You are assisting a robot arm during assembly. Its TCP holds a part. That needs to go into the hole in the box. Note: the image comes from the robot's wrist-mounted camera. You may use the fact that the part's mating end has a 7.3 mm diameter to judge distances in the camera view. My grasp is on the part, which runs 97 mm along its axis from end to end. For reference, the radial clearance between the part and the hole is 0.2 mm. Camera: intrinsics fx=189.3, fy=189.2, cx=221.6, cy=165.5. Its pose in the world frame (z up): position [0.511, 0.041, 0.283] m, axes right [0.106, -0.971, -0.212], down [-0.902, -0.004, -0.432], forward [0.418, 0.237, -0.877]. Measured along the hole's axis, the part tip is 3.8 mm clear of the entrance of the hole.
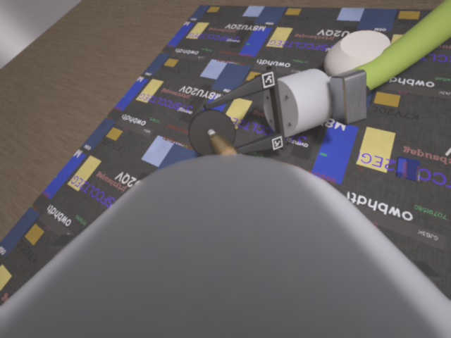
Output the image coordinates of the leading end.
(210, 132)
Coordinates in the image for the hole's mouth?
(210, 132)
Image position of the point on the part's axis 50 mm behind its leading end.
(222, 147)
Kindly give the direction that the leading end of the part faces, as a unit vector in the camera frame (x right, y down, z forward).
[-0.26, -0.42, 0.87]
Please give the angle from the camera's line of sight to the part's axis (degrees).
20°
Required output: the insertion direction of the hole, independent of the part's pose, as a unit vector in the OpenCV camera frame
[-0.18, -0.36, 0.91]
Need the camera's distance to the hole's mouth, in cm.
22.5 cm
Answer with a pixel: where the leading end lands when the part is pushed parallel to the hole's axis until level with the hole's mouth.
(210, 131)
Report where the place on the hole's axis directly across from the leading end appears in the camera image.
(211, 133)
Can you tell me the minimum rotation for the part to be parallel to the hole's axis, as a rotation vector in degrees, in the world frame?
[-4, 4, -2]
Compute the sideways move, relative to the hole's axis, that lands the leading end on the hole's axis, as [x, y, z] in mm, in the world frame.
[-0.4, -0.1, -0.5]
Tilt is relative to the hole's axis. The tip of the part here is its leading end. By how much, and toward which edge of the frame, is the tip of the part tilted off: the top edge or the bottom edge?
4° toward the top edge
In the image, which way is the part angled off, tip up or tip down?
Tip up
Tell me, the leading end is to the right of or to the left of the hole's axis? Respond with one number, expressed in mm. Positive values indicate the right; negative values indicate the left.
-0.2
